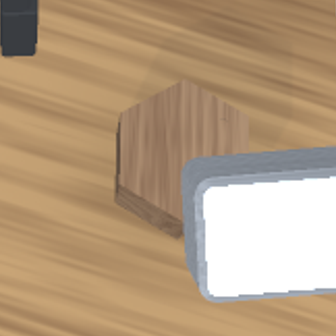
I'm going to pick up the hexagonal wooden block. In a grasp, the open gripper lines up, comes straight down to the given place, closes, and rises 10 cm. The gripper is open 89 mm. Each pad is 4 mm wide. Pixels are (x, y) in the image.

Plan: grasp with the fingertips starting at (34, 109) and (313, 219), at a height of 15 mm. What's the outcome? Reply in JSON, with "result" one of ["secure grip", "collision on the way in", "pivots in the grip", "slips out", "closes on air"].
{"result": "secure grip"}
